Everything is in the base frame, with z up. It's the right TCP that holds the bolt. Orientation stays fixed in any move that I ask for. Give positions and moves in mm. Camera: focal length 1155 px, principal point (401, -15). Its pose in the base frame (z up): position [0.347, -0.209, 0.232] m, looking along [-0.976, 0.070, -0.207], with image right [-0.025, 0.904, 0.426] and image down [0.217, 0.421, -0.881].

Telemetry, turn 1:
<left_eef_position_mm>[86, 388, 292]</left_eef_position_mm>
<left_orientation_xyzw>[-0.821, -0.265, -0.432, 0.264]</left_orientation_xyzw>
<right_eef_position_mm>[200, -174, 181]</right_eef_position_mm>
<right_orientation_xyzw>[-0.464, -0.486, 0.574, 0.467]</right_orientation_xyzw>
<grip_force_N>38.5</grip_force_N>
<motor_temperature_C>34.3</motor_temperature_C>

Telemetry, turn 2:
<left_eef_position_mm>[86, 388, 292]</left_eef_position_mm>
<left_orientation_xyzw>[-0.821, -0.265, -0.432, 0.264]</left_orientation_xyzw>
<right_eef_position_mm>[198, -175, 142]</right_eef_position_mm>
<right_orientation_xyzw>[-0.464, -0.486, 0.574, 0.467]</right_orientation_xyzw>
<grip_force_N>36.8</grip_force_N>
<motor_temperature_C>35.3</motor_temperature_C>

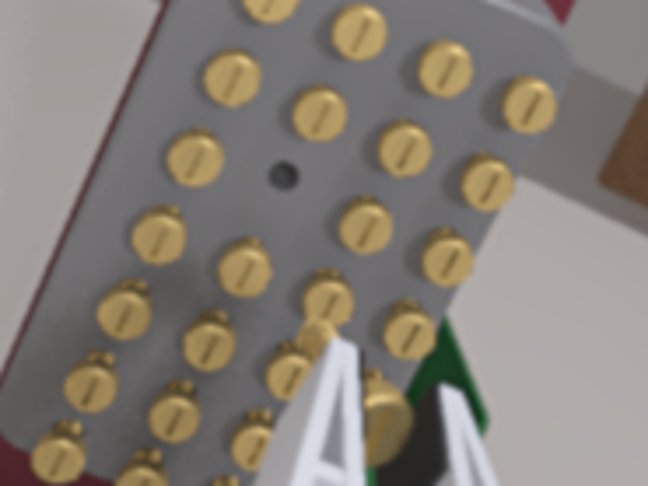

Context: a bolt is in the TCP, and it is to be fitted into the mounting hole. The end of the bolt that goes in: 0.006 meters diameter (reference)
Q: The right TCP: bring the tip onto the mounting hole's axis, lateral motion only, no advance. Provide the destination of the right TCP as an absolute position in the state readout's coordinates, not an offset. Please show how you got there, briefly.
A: Now at [198, -175, 142]
Move by [0, -4, -10]
x: 198 + 0 = 198
y: -175 - 4 = -179
z: 142 - 10 = 132
Answer: [198, -179, 132]

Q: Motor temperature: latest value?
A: 35.3 C

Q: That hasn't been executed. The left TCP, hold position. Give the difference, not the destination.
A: [0, 0, 0]
